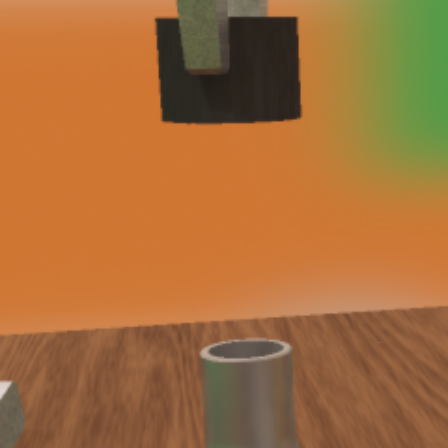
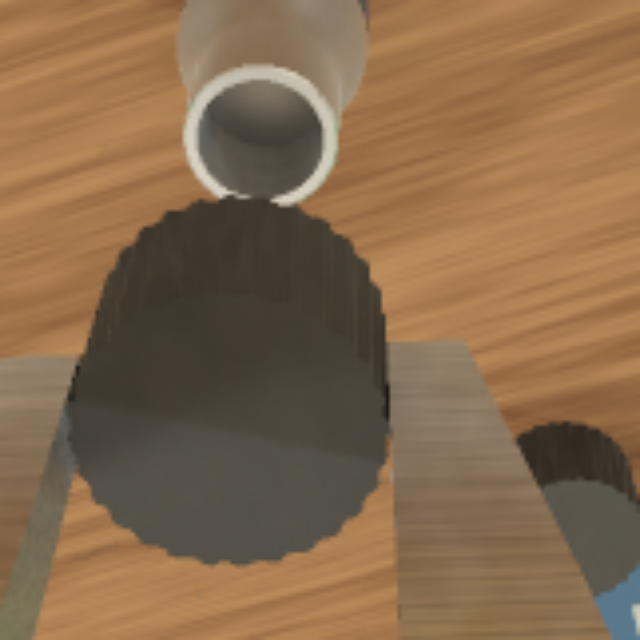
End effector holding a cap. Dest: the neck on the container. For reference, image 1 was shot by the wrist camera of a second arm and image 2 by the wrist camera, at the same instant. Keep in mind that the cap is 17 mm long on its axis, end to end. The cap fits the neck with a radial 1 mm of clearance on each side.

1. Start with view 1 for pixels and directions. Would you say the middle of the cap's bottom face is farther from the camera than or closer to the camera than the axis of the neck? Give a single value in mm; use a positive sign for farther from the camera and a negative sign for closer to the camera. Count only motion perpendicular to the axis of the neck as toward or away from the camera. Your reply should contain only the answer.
-0.5
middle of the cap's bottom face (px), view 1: (232, 119)
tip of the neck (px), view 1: (245, 349)
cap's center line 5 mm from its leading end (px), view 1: (230, 89)
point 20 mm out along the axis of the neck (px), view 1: (239, 239)
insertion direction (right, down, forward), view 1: [0.02, 0.98, 0.22]
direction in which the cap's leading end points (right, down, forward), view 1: [0.01, 0.98, 0.22]
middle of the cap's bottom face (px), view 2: (242, 326)
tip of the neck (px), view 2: (260, 140)
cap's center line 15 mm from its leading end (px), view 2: (231, 420)
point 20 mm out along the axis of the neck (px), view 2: (250, 219)
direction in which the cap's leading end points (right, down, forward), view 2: [-0.01, -0.45, 0.89]
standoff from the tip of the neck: 41.1 mm
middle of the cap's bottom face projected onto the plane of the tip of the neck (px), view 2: (264, 140)
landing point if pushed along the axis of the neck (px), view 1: (245, 349)
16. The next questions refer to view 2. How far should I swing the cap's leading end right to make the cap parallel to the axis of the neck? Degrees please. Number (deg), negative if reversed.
0
